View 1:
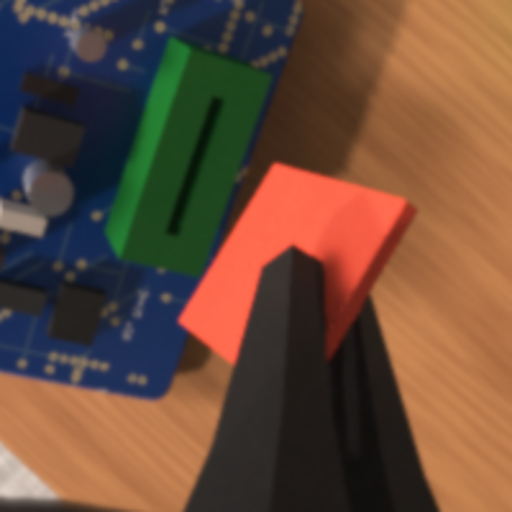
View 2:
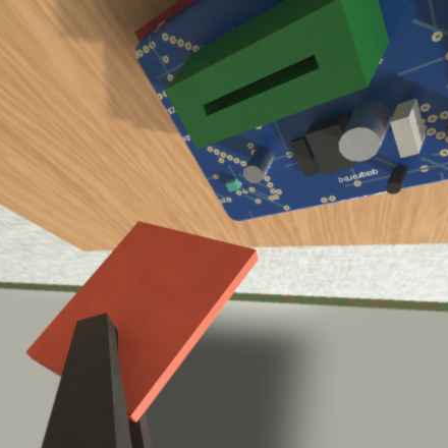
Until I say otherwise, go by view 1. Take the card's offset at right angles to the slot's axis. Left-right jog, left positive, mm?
-4.9 mm

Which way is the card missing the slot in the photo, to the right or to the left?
It's missing it to the left.

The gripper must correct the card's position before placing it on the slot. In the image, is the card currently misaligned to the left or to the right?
To the left

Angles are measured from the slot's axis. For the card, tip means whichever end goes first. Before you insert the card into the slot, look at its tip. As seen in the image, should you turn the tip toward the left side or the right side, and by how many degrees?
The right side, 5 degrees

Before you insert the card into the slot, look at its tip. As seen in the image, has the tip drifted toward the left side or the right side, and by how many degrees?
The left side, 5 degrees

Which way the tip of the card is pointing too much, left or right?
It points too much to the left.

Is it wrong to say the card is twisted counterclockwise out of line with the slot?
Yes

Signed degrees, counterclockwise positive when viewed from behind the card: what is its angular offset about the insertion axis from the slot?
-17

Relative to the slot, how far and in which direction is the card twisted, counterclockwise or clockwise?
It's twisted 17° clockwise.

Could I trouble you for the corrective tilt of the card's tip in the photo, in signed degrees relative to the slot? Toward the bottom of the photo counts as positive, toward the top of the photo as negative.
-8°

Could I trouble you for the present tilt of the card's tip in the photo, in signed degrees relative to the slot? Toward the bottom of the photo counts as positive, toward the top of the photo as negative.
+8°
